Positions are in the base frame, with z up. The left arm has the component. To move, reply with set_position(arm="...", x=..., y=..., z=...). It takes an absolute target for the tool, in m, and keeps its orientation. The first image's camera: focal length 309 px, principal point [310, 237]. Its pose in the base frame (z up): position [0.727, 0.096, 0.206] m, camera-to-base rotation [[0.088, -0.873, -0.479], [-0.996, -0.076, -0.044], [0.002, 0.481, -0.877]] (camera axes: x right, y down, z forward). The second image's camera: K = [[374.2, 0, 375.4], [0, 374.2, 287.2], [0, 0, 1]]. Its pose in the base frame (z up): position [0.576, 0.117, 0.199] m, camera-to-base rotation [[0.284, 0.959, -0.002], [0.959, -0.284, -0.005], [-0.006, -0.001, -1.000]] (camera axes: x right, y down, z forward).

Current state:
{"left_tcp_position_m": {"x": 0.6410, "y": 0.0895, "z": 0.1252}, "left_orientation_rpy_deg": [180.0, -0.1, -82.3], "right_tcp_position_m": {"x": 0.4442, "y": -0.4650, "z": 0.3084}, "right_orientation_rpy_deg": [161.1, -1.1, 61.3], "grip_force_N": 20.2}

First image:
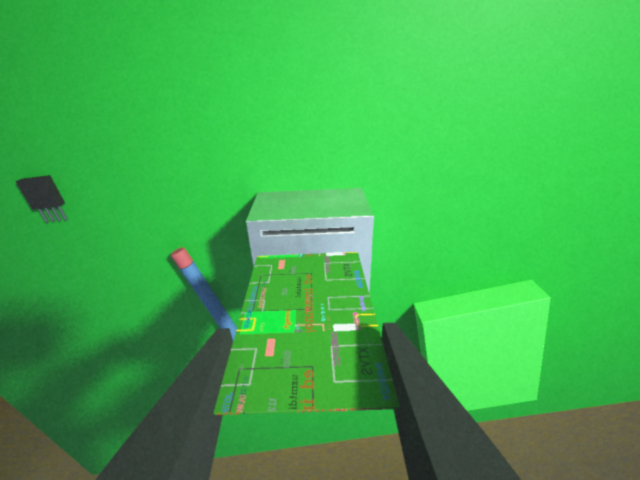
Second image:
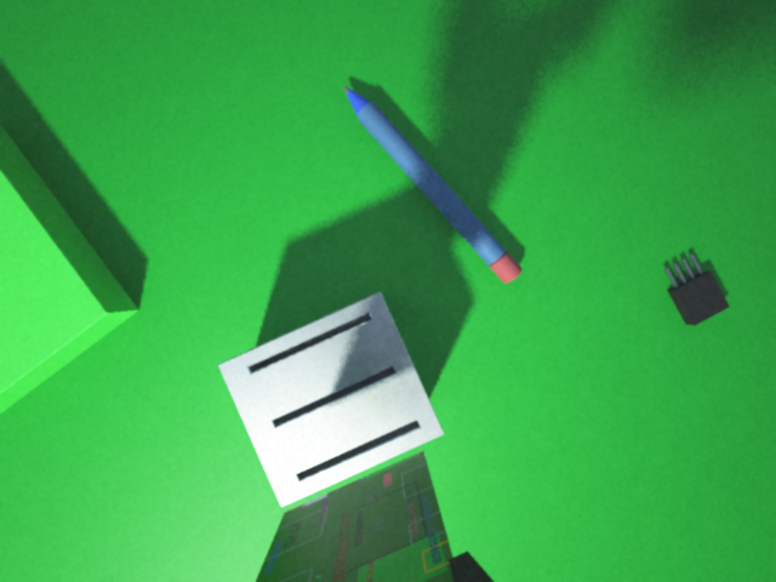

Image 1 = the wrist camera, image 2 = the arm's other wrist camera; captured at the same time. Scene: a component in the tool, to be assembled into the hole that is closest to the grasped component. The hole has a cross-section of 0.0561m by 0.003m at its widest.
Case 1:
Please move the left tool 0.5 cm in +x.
set_position(arm="left", x=0.6460, y=0.0895, z=0.1252)
